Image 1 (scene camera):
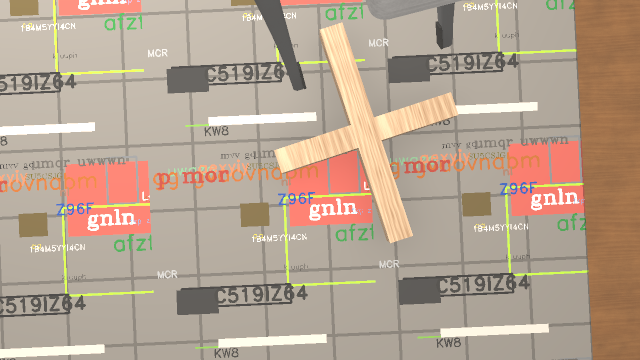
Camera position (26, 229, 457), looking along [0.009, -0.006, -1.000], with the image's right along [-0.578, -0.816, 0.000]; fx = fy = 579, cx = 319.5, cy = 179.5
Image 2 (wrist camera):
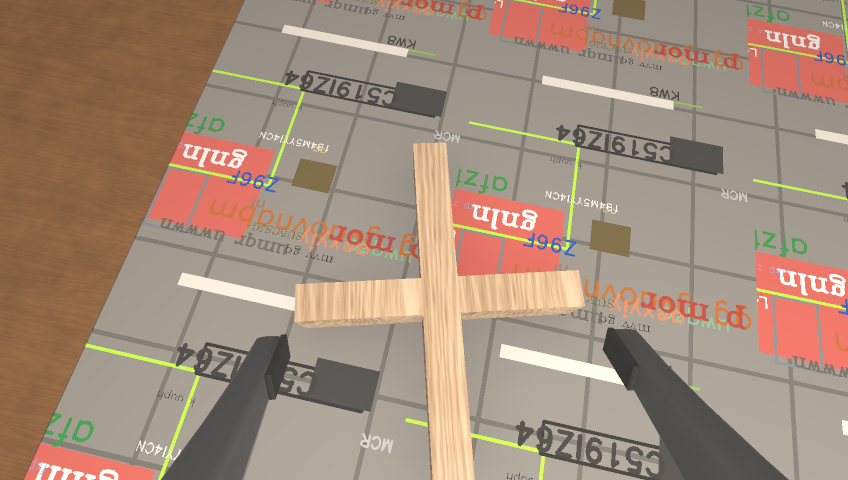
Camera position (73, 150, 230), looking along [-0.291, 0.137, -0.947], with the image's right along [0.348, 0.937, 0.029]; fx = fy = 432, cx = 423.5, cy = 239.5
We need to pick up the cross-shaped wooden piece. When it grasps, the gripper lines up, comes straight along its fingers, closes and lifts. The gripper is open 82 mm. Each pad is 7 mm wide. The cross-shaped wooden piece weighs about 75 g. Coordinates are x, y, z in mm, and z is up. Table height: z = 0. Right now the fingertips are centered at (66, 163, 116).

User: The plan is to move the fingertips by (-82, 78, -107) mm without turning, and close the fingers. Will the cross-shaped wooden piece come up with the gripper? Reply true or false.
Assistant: false

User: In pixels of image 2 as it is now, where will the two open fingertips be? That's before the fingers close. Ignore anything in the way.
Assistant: (436, 175) and (578, 174)

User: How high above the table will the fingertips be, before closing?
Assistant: 9 mm

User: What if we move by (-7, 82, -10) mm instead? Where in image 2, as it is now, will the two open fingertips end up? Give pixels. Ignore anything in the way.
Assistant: (552, 230) and (808, 227)
